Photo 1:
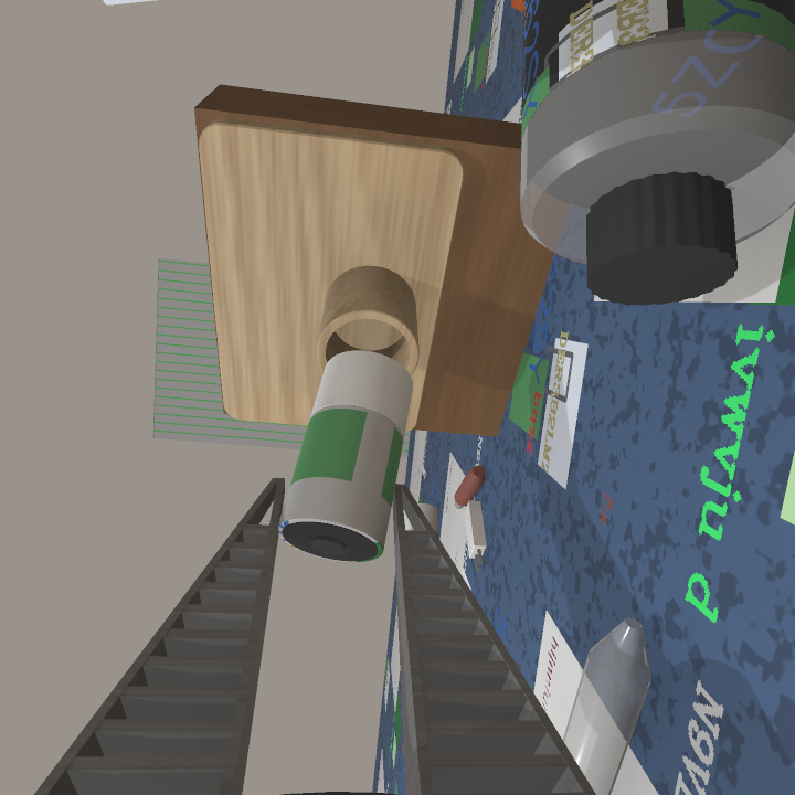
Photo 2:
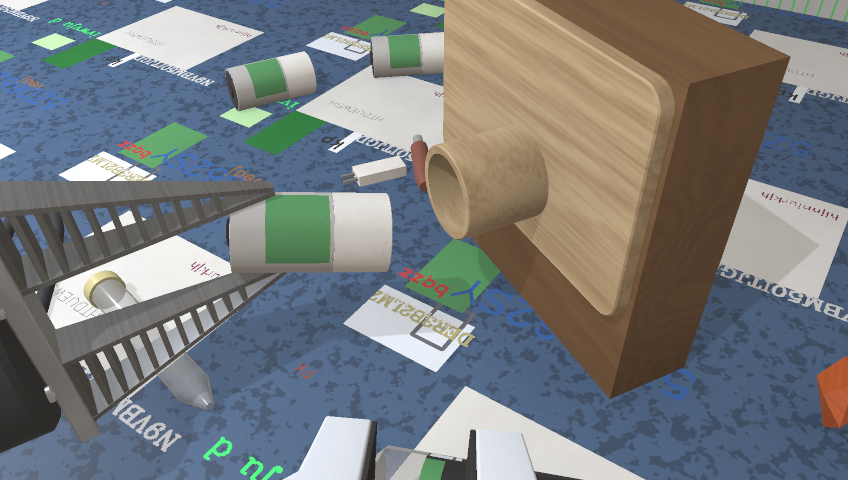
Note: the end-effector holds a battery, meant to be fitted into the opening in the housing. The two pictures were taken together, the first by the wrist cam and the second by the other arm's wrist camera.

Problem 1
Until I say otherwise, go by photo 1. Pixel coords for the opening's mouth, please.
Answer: (368,355)

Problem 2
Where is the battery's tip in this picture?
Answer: (369,378)

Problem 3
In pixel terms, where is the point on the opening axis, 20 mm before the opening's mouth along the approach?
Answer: (366,392)

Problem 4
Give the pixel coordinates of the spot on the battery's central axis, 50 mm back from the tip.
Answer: (329,543)

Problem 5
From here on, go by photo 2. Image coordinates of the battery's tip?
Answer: (387,232)

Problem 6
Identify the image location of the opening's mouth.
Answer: (445,193)

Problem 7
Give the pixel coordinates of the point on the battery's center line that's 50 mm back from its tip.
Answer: (231,232)

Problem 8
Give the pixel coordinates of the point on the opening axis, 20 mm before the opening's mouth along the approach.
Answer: (394,208)

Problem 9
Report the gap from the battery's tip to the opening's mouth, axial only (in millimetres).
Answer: 27.4 mm

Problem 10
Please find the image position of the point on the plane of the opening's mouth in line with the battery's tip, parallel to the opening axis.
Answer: (460,210)

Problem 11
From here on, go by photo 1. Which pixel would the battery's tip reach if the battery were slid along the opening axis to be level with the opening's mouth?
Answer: (371,327)

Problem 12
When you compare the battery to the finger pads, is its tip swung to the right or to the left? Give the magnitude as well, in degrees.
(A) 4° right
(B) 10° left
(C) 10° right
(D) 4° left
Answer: C

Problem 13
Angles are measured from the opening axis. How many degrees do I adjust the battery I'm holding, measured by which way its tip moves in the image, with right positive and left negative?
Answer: -9°

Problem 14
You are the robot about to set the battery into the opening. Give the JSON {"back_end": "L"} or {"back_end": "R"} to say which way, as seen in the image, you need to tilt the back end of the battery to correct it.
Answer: {"back_end": "R"}

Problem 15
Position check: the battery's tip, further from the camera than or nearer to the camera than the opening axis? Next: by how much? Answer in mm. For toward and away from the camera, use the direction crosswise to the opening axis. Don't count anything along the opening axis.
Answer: Nearer, 11.0 mm

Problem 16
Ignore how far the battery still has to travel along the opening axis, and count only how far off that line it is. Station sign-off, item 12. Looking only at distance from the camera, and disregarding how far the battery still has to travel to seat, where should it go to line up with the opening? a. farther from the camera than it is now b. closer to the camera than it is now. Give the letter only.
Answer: a

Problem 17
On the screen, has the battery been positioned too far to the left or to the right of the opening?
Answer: It has been positioned too far to the right.

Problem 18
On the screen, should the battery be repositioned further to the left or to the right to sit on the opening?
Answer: It should be repositioned further to the left.

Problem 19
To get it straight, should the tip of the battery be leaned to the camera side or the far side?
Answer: Lean it 16° to the far side.

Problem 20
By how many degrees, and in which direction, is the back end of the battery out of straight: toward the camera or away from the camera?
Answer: 16°, away from the camera
